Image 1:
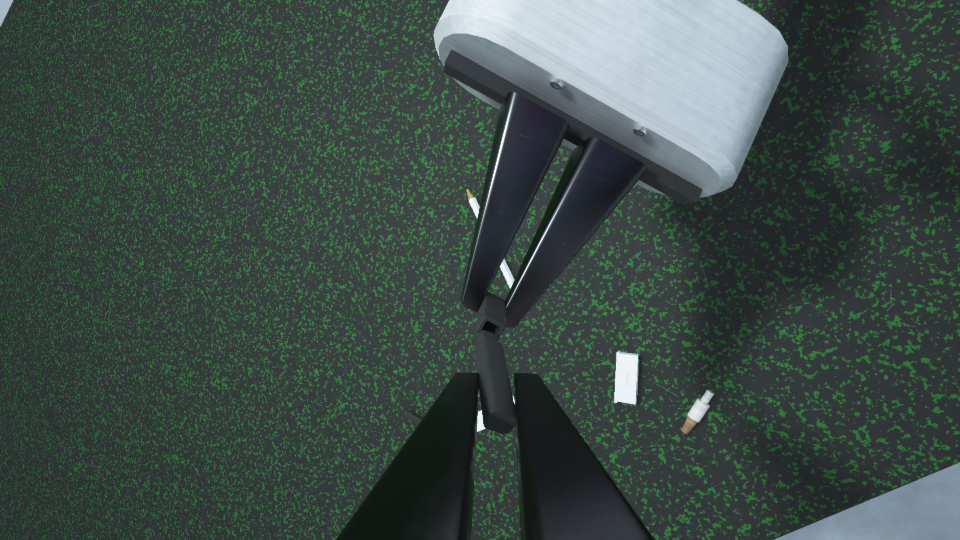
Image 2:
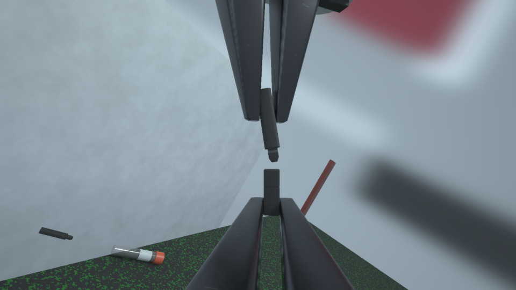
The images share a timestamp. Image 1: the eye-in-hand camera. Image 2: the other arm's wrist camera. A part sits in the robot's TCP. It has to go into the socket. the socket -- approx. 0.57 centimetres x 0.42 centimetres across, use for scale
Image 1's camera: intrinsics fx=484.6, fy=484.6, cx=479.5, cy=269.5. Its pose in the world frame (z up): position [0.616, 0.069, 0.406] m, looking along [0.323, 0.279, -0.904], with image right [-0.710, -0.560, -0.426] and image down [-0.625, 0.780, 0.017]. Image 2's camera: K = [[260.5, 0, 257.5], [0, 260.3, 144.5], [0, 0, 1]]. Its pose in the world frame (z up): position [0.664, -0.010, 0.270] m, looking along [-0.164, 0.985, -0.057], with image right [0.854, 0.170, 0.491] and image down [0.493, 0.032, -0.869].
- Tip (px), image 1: [486, 333]
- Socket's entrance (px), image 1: [491, 328]
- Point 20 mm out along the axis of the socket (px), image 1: [491, 357]
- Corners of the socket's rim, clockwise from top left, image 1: [486, 320], [501, 327], [495, 337], [481, 330]
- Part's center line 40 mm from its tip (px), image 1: [500, 422]
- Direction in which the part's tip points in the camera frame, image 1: [-0.08, -0.46, 0.89]
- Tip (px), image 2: [274, 162]
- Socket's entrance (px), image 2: [271, 169]
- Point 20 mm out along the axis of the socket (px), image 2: [272, 131]
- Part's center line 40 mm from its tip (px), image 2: [263, 90]
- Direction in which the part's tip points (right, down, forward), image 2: [0.15, 0.98, -0.13]
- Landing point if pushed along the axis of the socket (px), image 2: [274, 169]
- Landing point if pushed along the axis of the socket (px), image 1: [486, 328]
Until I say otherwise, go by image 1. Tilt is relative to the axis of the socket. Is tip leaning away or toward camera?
toward
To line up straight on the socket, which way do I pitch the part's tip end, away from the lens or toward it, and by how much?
Away from the lens, 9°
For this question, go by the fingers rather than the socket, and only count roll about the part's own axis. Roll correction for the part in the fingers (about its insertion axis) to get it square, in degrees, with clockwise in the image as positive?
-28°
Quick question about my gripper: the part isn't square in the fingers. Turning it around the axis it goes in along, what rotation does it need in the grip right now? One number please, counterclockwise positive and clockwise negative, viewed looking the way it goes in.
28°
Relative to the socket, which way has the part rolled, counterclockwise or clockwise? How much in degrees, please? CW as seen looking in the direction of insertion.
0 degrees
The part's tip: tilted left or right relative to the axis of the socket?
Left
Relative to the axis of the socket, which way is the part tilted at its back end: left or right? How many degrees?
Right, 6 degrees
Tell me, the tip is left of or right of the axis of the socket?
Left
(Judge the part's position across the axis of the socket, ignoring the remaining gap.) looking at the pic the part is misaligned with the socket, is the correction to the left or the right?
to the right
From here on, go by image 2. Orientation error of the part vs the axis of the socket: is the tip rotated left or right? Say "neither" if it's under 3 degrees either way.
Right
